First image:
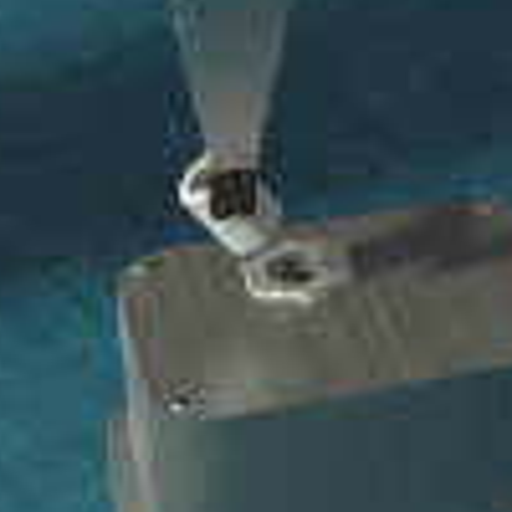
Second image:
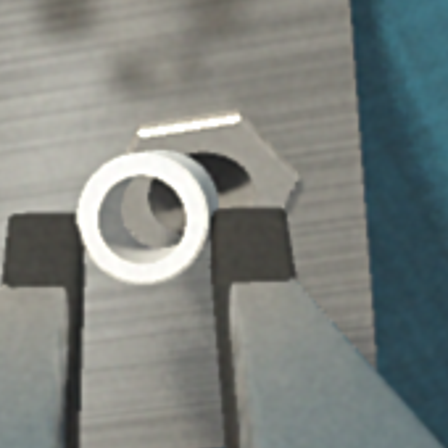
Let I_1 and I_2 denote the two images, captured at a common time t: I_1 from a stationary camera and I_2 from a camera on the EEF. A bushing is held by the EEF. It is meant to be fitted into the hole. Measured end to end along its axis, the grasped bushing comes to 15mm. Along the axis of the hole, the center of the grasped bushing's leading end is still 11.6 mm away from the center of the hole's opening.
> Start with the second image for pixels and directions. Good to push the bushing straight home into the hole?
No. Tilt the bushing's rear end 6 degrees right and 34 degrees to the far side, pivoting on its leading end. Shift the bushing 4.4 mm right and 7.3 mm to the far side. Then slide it straight in.
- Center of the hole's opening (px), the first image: (298, 267)
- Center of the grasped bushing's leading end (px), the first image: (255, 227)
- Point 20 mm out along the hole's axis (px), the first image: (290, 169)
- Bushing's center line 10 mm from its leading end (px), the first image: (221, 192)
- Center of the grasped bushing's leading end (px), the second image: (160, 208)
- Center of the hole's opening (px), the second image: (201, 196)
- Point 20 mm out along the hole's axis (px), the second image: (211, 315)
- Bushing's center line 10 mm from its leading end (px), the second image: (148, 215)
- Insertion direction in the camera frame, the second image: [0.02, -0.62, 0.79]
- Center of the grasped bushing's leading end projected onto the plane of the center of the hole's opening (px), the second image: (158, 144)
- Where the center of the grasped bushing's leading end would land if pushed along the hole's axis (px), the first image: (260, 284)

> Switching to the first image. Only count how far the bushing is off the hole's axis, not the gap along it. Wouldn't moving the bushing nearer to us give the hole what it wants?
No

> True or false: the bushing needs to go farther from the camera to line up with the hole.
True
